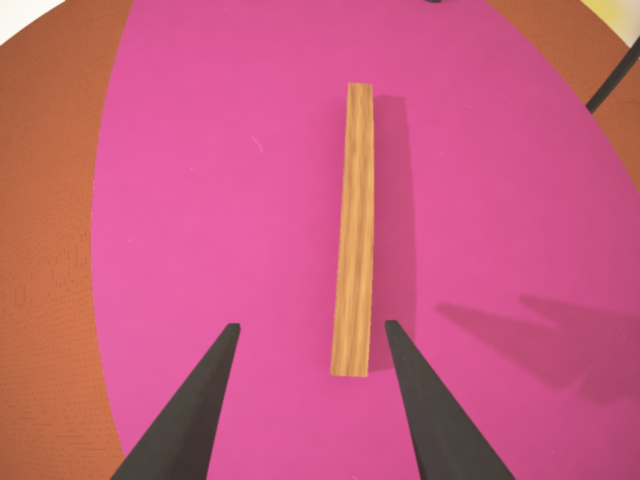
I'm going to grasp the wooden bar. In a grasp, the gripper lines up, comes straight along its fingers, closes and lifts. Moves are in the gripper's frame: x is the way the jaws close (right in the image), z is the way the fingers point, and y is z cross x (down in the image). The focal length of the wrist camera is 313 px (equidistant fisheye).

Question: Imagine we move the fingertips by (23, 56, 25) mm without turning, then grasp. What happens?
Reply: The fingers miss it, and close on air.

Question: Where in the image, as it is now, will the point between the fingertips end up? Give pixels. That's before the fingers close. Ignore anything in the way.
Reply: (354, 376)

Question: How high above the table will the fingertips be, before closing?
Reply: 35 mm

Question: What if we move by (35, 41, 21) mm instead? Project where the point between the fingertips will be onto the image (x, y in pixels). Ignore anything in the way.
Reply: (378, 361)

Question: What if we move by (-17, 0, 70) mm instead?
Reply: (285, 261)

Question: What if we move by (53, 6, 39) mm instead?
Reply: (408, 289)
